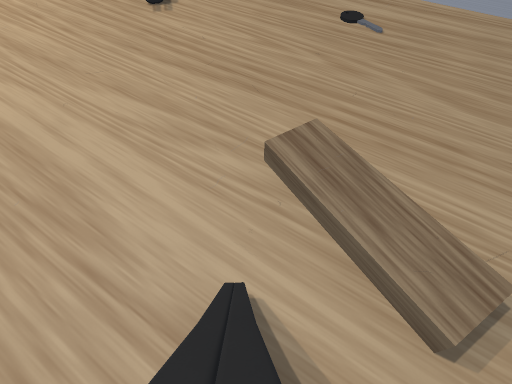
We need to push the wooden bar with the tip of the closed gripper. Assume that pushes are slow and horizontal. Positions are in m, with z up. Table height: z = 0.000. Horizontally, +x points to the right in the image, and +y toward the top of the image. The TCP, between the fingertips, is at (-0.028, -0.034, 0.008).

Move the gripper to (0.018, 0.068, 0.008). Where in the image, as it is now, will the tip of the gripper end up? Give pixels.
(310, 132)

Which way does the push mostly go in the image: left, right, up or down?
up

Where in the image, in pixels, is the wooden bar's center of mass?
(362, 210)

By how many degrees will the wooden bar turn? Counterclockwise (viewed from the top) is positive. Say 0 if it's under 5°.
-25

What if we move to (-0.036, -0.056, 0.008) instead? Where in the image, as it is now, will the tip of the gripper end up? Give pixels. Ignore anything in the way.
(213, 338)

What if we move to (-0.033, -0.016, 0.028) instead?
(221, 229)
